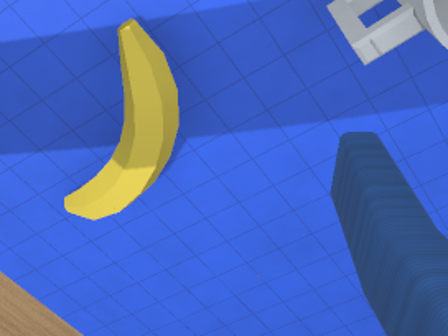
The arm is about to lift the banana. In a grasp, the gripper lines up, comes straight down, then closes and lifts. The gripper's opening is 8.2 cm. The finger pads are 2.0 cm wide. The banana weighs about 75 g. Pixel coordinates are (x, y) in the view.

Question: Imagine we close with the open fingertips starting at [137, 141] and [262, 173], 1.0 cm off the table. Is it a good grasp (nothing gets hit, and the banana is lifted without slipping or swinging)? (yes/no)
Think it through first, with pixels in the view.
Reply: Way in: a finger hits the banana at [129, 159].
Answer: no
